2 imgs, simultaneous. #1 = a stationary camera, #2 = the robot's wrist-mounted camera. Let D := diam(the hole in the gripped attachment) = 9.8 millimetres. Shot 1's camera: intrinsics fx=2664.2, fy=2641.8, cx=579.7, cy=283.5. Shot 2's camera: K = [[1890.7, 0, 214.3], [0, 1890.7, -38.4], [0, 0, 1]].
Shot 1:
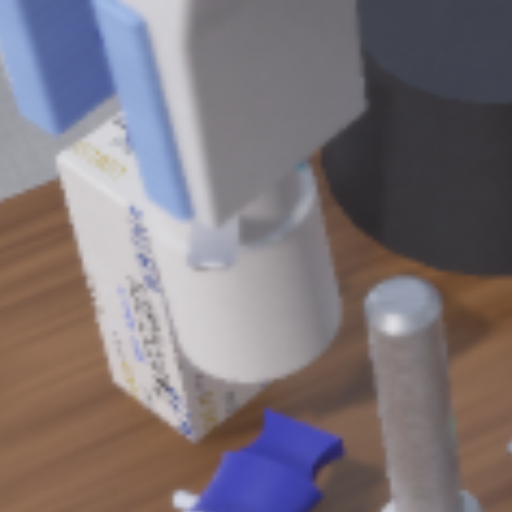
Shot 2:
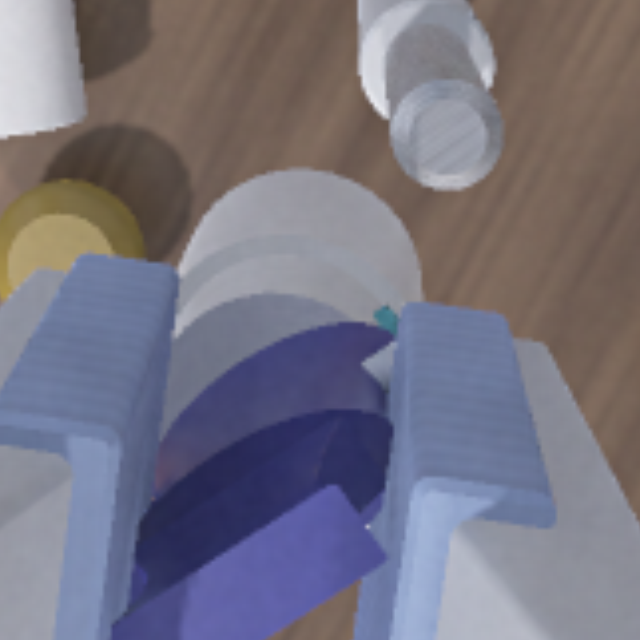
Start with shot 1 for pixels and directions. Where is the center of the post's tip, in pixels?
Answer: (401, 296)

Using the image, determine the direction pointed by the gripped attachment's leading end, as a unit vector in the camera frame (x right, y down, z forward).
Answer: [0.07, 0.66, 0.75]

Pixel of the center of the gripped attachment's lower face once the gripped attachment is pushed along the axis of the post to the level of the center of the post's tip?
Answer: (260, 323)

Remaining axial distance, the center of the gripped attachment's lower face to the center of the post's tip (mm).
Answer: 0.5 mm

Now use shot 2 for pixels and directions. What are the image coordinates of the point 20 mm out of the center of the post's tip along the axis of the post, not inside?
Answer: (462, 185)

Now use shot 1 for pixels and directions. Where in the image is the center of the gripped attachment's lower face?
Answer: (259, 320)

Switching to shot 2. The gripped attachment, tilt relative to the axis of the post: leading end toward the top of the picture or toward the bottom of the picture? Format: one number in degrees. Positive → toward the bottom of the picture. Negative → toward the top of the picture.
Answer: -1.6

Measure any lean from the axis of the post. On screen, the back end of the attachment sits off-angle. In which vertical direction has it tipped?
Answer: Down

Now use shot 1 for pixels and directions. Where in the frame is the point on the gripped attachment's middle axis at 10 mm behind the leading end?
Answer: (245, 263)

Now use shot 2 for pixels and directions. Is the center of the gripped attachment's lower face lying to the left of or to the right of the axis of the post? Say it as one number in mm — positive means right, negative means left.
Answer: -11.6

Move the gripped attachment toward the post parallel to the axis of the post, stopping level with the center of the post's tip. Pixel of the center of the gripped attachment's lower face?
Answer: (301, 284)

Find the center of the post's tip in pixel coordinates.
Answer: (448, 137)

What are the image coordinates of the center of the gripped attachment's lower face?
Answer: (301, 286)

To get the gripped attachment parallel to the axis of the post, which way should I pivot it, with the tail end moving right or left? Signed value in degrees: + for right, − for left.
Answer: 1.4

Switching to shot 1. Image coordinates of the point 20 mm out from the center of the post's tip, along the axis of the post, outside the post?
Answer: (386, 179)

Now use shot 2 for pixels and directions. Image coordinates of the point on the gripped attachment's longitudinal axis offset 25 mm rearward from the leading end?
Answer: (282, 386)

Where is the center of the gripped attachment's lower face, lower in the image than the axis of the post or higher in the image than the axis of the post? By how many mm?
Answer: 12.2 mm lower

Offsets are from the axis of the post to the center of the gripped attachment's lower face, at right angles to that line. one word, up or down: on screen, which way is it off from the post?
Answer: down
